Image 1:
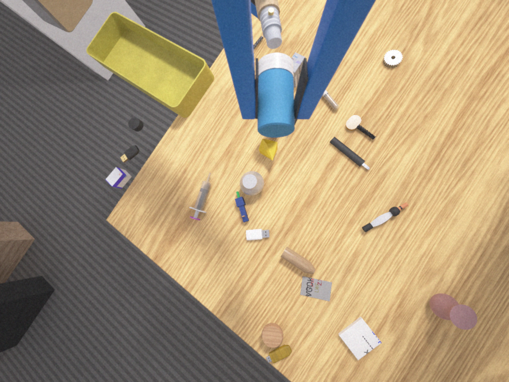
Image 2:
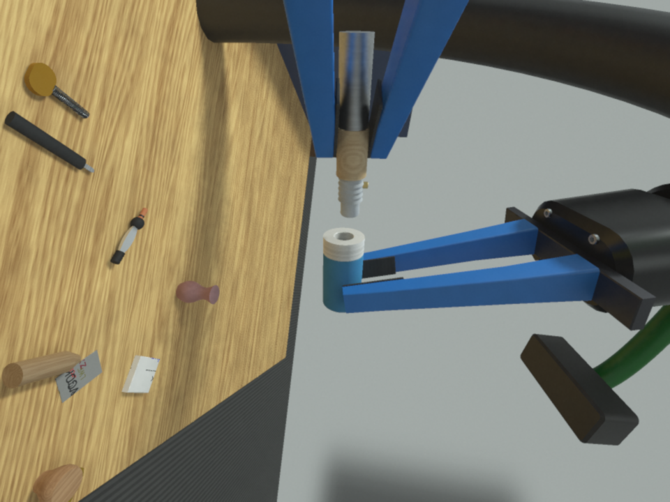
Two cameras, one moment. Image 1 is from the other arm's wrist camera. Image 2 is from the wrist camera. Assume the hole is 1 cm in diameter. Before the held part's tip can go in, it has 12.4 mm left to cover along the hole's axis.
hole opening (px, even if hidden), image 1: [275, 65]
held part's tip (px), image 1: [274, 43]
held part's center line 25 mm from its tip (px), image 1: [267, 7]
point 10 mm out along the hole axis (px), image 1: [274, 50]
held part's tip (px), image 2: [349, 213]
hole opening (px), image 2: [343, 236]
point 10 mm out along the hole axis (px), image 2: [344, 217]
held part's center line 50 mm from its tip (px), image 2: [354, 103]
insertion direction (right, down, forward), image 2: [-0.02, 0.89, 0.46]
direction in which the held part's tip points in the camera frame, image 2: [-0.01, 0.80, 0.60]
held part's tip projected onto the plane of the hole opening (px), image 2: [348, 236]
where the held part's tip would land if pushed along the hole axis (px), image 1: [274, 62]

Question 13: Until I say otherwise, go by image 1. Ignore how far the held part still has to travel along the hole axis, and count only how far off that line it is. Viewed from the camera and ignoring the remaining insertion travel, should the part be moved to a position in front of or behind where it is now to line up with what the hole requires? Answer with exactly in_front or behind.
behind

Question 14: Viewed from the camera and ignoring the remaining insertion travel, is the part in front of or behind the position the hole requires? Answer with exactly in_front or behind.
in_front

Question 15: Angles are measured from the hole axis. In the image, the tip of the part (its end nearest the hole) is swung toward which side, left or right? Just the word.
right

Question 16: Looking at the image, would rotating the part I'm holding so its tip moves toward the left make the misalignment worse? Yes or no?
No
